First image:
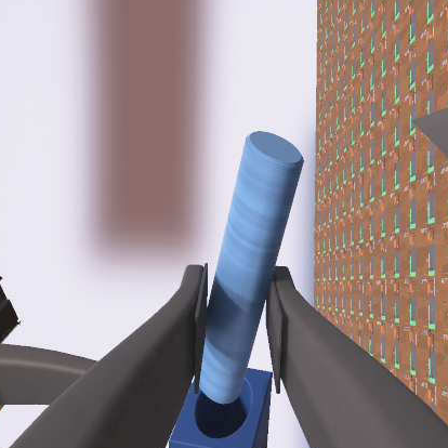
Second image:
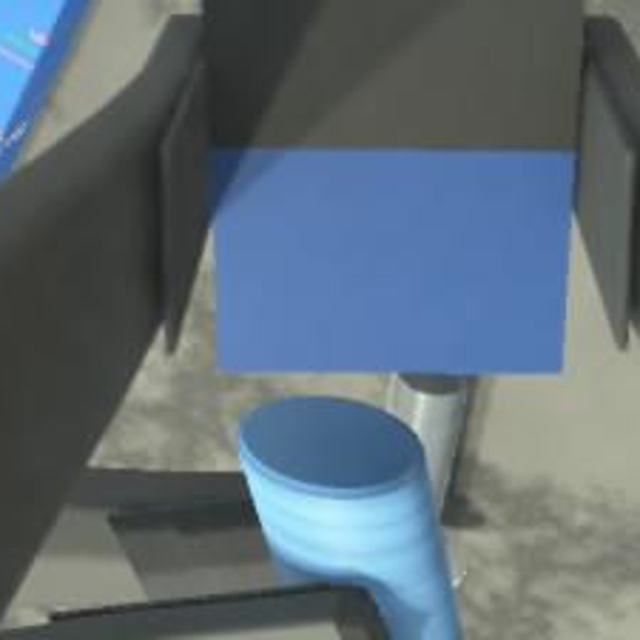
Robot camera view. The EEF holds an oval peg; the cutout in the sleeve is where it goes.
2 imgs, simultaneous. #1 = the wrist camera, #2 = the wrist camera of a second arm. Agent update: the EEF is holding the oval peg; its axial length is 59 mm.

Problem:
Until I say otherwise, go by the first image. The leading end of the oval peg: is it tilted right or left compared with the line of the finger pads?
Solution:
left

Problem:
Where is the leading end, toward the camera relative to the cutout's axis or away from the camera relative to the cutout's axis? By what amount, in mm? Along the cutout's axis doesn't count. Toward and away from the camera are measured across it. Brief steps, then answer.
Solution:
The first image: leading end at (217, 377), cutout at (224, 403)
The second image: leading end at (327, 440), cutout at (394, 300)
Let g be the gap along the axis, d the offset away from the first image's camera, and s the offset to the right in the first image
s ≈ -1.9 mm
In the first image it looks 6.1 mm out along the axis: 0.66 g + 0.75 d + 0.01 s = 6.1
In the second image it looks -6.3 mm across the axis (right is positive): 0.96 d + 0.27 s = -6.3
Solving: g = 16.1 mm, d = -6.0 mm
So: toward, 6.0 mm

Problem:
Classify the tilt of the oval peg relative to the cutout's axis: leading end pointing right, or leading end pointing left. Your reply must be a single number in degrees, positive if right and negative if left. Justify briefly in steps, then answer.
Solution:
Leading end at (217, 377)
50 mm back along its center line: (264, 187)
If it were straight, that would be at (218, 194)
The difference has a component of 47.1 px right
At about 5.01 px/mm, that's 47.1 / 5.01 = 9.4 mm
Its rear end leans asin(9.4 / 50) = 11° that way, so its leading end points left
So: -11

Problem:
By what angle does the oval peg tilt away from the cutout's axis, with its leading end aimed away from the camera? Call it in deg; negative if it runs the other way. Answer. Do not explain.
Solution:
-6

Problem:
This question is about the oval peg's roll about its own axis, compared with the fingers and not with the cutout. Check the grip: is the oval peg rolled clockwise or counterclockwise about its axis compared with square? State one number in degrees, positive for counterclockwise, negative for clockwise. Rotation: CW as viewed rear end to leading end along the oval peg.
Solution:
11

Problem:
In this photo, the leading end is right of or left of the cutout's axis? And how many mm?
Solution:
left, 1.9 mm

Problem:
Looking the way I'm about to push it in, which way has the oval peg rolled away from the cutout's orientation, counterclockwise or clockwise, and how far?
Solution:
Counterclockwise, 23°.

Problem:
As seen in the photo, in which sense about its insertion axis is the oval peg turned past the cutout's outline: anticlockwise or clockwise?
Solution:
anticlockwise
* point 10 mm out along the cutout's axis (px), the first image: (224, 376)
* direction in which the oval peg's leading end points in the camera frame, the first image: [-0.24, 0.88, 0.42]
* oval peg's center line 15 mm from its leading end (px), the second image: (353, 539)
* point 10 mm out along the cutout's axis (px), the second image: (394, 388)
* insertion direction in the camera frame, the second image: [0.03, -0.91, -0.41]
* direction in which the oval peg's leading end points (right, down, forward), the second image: [-0.12, -0.83, -0.55]
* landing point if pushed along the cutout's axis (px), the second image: (325, 302)
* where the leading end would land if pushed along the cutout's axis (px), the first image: (216, 421)
